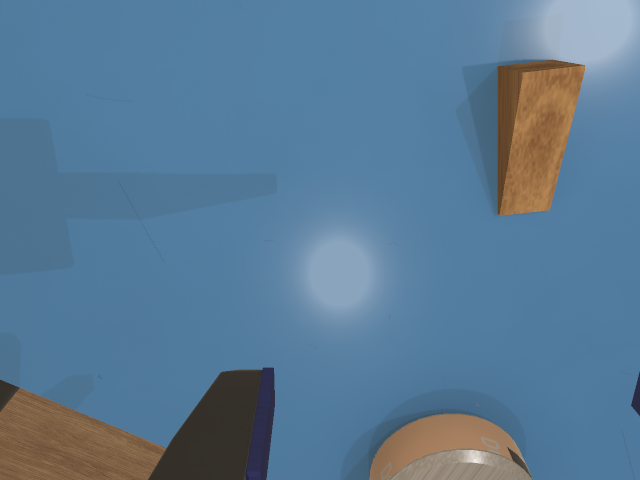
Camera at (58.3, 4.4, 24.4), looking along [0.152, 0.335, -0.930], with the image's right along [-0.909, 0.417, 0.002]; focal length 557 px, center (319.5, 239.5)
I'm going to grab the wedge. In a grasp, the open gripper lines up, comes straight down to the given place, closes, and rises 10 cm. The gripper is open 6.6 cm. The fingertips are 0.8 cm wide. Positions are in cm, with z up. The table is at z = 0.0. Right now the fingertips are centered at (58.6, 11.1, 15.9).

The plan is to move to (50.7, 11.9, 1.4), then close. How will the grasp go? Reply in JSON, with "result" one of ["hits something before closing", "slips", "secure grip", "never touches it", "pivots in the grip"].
{"result": "secure grip"}
